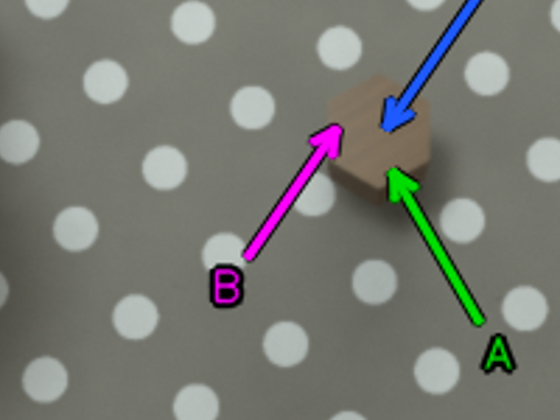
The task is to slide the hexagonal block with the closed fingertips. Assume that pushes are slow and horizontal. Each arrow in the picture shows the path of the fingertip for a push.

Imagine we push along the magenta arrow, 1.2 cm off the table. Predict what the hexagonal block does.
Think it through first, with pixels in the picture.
The push goes from (248, 256) to (336, 129).
In the picture, it goes mostly up.
The center of mass is at (377, 141).
The push's line passes left of the center of mass.
Pushing up, left of the center of mass, turns it clockwise.
Answer: It slides, and turns clockwise by about 45° (seen from above).
